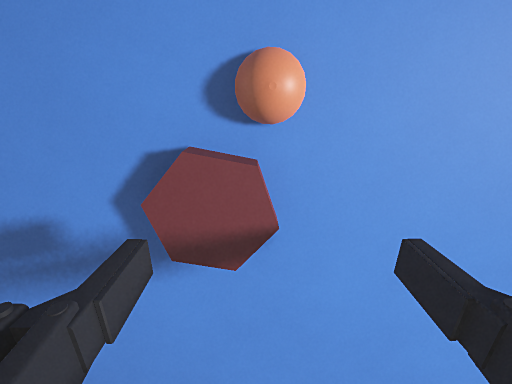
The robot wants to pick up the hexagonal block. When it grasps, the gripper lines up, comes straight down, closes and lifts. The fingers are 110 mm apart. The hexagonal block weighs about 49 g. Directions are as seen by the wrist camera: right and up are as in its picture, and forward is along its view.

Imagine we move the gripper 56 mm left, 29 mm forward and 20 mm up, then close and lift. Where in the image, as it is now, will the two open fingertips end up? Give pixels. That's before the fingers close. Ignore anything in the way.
(73, 206) and (268, 206)

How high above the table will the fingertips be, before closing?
7 mm

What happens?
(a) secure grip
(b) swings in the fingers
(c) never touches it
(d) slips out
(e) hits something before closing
e
